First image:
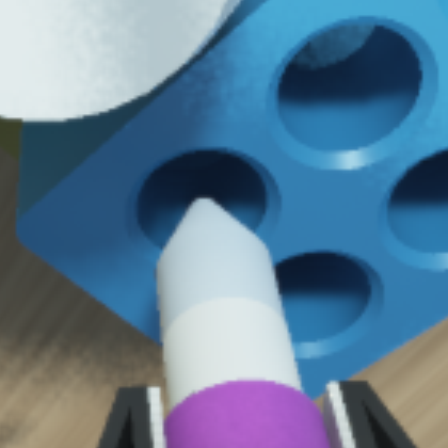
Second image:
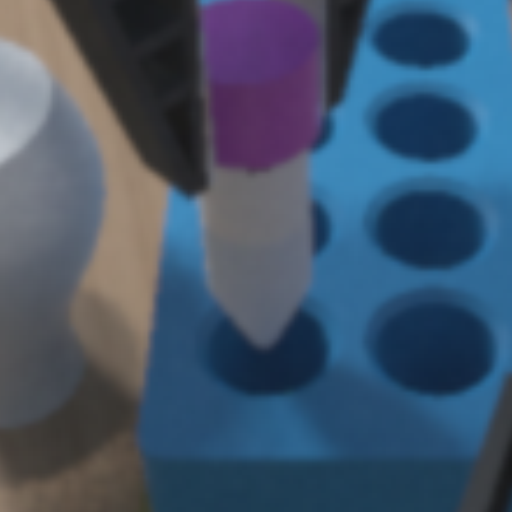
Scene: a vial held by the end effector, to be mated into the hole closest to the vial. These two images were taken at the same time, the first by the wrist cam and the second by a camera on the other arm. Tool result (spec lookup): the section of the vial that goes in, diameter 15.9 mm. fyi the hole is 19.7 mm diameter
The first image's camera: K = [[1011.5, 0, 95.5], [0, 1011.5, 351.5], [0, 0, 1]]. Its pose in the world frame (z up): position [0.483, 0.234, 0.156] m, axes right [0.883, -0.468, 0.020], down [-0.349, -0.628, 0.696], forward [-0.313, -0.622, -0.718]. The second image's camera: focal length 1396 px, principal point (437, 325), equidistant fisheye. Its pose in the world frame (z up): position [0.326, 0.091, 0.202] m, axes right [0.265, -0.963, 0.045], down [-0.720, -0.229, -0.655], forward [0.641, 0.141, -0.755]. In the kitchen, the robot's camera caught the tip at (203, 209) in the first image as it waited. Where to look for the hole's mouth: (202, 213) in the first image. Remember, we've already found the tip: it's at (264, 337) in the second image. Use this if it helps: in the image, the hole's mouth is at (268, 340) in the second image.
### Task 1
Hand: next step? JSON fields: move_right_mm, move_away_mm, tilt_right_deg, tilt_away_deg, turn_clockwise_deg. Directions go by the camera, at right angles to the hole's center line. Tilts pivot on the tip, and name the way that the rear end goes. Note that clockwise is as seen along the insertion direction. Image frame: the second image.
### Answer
{"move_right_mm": 0.6, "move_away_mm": -0.7, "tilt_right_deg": 0, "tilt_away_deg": 0, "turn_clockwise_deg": 0}
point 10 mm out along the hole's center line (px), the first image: (209, 256)
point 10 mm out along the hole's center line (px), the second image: (264, 298)
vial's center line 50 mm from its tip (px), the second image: (247, 90)
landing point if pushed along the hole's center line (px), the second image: (264, 337)
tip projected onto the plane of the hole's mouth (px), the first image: (202, 208)
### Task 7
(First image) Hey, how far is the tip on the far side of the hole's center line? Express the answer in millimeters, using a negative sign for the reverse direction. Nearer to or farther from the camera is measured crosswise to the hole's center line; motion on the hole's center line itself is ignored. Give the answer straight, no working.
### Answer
-1
